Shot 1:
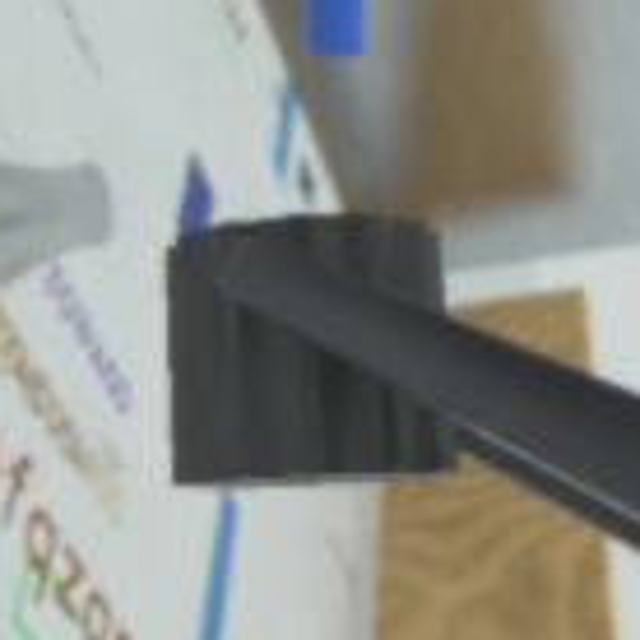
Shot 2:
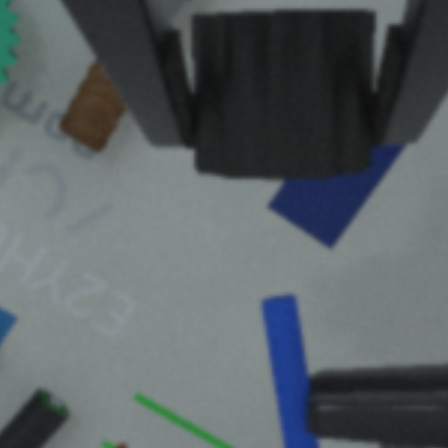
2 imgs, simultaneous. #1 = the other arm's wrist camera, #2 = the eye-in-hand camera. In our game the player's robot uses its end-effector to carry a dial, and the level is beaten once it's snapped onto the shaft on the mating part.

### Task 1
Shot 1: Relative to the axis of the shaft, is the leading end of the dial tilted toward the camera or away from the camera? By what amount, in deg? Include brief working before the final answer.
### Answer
If it were straight, the dial would be seen about 88° from end-on
It's seen about 79° from end-on
Its tail end leans 88 - 79 = 9° toward the camera, so its leading end points away from the camera
So: away, 9°
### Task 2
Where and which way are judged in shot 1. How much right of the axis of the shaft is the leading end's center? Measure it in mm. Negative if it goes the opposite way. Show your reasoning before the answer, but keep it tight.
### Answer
Leading end at [301, 242], shaft at [336, 52]
Gap along the axis ≈ 20.1 mm
Pushed straight on, it lands at [300, 47]
Its miss has a component of 35.9 px left
Scale that way ≈ 9.59 px/mm
Offset = 35.9 / 9.59 = 3.7 mm
So: -3.7
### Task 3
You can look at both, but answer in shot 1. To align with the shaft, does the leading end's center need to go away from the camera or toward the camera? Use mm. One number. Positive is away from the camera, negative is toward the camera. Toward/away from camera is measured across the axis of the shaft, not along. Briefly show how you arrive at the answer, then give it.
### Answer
Shot 1: leading end at [301, 242], shaft at [336, 52]
Shot 2: leading end at [281, 168], shaft at [278, 298]
Let g be the gap along the axis, d the offset away from shot 1's camera, and s the offset to the right in shot 1
s ≈ -3.7 mm
In shot 1 it looks 19.3 mm out along the axis: 0.99 g + 0.16 d = 19.3
In shot 2 it looks 3.7 mm across the axis (right is positive): -1.0 d - 0.1 s = 3.7
Solving: g = 20.0 mm, d = -3.3 mm
So: 3.3
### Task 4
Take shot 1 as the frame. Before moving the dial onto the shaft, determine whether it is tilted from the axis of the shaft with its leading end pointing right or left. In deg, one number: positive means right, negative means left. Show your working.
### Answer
Leading end at [301, 242]
20 mm back along its center line: [313, 442]
If it were straight, that would be at [302, 442]
The difference has a component of 11.3 px right
At about 10.09 px/mm, that's 11.3 / 10.09 = 1.1 mm
Its tail end leans asin(1.1 / 20) = 3° that way, so its leading end points left
So: -3
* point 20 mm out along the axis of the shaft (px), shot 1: [337, 242]
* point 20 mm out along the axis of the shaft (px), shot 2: [258, 174]
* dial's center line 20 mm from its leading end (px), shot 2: [282, 37]
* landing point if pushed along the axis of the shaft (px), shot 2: [300, 291]
